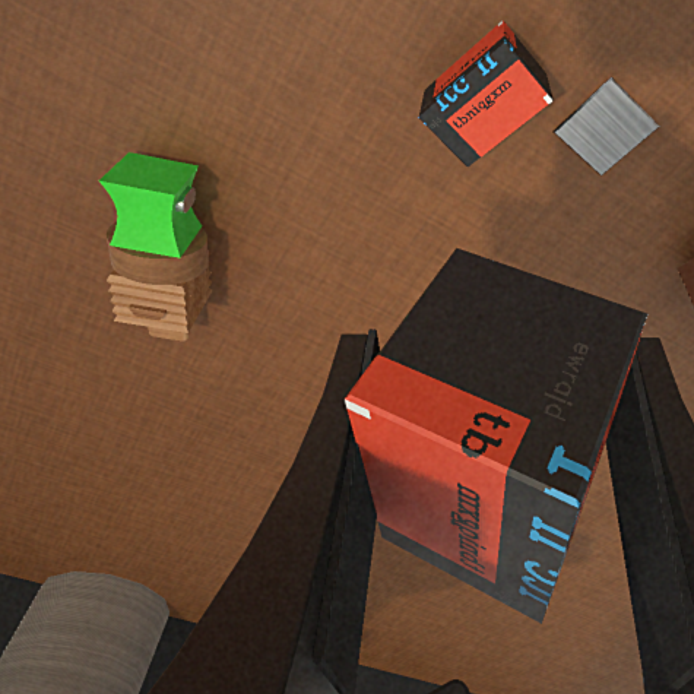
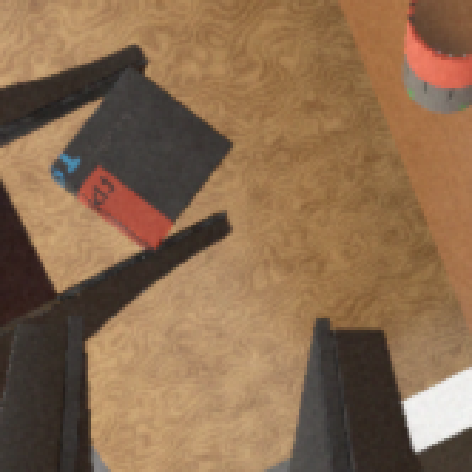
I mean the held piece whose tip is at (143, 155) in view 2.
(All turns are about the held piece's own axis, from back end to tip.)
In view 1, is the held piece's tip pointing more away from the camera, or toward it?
Away

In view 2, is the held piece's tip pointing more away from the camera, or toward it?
Toward

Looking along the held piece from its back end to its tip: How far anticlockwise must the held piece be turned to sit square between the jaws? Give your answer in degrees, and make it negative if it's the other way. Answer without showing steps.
25
